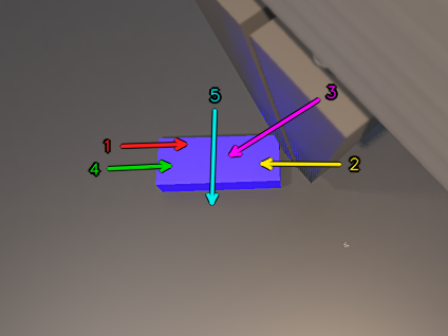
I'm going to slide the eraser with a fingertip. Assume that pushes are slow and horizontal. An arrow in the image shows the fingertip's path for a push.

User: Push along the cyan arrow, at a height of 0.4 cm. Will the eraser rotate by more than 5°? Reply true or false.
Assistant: true
